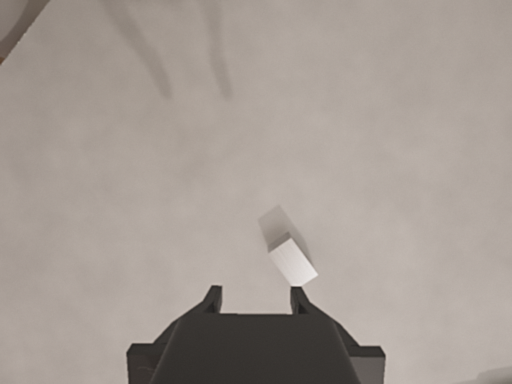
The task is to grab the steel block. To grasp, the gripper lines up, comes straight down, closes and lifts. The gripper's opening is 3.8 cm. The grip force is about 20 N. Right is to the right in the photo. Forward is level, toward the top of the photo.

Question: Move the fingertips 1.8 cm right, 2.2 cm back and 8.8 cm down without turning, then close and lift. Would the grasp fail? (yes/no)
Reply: yes

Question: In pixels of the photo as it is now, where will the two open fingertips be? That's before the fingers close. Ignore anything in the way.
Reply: (255, 266) and (298, 266)
